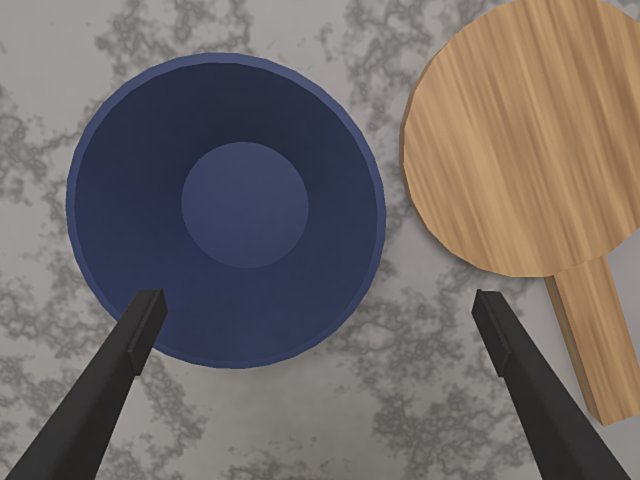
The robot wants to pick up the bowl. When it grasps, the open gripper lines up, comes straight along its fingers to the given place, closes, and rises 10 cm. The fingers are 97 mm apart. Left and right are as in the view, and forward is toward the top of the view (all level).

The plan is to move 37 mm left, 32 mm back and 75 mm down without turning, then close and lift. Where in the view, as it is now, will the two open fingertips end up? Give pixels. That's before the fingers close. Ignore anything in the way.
[146, 309] and [342, 310]

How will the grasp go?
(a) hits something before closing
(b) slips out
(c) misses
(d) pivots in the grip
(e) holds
b

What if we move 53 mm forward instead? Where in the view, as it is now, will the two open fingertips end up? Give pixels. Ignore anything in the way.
[151, 124] and [487, 126]

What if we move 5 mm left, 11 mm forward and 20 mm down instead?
[168, 250] and [443, 251]

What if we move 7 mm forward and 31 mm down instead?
[190, 254] and [446, 255]

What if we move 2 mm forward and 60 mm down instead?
[211, 248] and [428, 249]

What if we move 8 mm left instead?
[140, 299] and [448, 300]

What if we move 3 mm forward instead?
[164, 289] and [474, 291]

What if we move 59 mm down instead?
[211, 253] and [429, 254]
